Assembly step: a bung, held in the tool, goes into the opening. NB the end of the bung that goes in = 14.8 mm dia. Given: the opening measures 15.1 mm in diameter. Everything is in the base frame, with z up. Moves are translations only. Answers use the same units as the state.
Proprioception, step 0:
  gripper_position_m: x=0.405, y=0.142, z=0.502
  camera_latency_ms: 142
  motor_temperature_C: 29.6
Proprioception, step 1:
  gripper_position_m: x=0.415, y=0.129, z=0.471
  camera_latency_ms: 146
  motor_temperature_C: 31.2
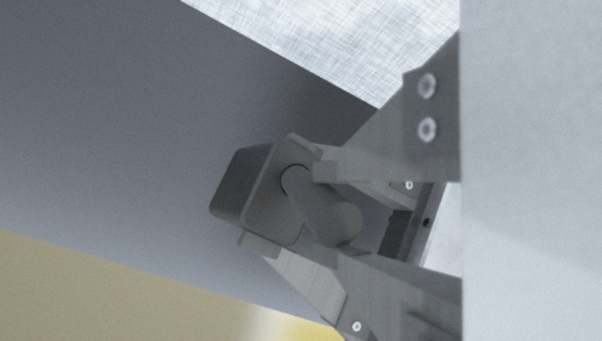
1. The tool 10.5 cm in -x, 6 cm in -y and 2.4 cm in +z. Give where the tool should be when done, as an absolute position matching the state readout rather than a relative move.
x=0.310, y=0.069, z=0.495
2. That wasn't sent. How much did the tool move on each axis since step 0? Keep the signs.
x=0.010, y=-0.013, z=-0.031
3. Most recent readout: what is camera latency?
146 ms
